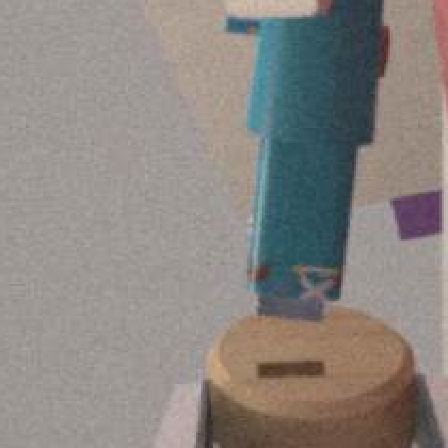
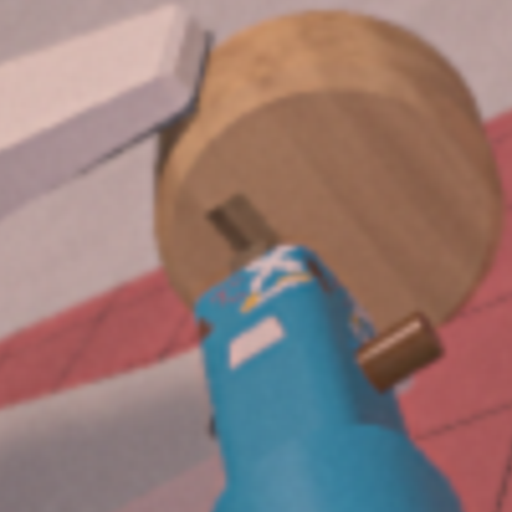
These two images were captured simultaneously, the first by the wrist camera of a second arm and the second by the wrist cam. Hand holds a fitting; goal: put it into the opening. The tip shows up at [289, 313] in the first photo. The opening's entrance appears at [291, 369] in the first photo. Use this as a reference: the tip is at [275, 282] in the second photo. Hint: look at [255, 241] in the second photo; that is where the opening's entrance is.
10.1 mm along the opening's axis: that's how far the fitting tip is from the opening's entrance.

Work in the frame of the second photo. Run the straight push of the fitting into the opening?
No. Tilt the fitting's back end 6° left and 6° closer to the camera, pivoting on its tip. Move the fitting 2 mm left and 1 mm farther from the camera. Then slide it straight in.

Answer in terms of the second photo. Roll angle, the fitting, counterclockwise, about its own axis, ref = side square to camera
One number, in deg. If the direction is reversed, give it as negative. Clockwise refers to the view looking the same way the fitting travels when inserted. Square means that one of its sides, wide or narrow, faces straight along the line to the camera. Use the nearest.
22
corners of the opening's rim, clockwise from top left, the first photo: [257, 362], [324, 360], [326, 375], [257, 377]
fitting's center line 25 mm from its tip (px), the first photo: [302, 185]
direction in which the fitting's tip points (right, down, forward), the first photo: [-0.09, 0.99, 0.15]
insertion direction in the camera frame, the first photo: [0.06, 0.98, 0.18]
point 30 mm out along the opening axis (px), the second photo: [267, 404]
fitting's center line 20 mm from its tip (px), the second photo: [307, 409]
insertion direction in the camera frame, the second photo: [-0.02, -0.39, 0.92]
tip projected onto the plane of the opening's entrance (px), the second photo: [270, 232]
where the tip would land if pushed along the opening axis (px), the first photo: [291, 362]
